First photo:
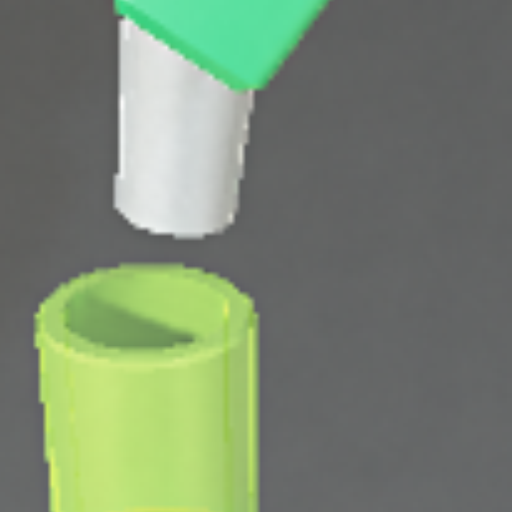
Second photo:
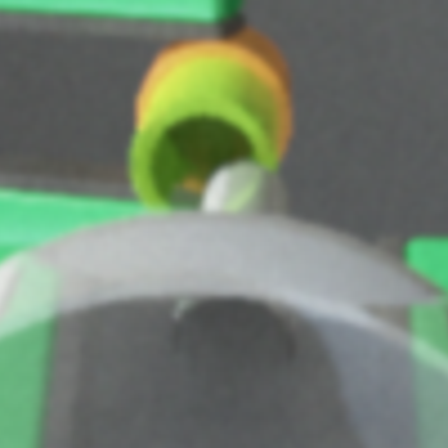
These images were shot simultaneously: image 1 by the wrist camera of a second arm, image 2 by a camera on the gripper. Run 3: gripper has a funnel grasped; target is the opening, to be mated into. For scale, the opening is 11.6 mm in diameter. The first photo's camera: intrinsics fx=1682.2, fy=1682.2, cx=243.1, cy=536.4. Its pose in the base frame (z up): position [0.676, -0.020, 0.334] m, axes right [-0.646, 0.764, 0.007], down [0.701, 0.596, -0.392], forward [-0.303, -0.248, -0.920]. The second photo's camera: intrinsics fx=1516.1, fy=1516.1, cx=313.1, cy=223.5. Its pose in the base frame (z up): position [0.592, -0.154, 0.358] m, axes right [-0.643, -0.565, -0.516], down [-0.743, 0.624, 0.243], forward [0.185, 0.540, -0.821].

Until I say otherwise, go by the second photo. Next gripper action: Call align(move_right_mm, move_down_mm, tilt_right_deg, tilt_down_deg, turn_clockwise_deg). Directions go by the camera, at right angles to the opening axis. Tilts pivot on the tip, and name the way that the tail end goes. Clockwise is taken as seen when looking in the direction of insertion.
align(-4.8, -2.2, 1, -7, 0)
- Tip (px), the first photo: (175, 209)
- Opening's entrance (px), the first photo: (145, 310)
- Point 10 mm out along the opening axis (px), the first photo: (139, 177)
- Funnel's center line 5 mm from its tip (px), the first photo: (181, 142)
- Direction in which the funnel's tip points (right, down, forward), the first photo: [-0.11, 0.81, 0.58]
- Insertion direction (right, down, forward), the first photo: [0.01, 0.82, 0.58]
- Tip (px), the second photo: (247, 201)
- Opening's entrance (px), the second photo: (203, 167)
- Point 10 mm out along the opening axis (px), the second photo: (198, 191)
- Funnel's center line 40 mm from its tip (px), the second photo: (227, 393)
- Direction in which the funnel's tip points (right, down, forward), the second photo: [0.00, -0.39, 0.92]
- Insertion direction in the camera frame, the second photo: [-0.01, -0.28, 0.96]
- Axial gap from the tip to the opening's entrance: 5.5 mm
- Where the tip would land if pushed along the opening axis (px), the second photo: (249, 187)
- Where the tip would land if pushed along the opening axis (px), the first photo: (178, 279)
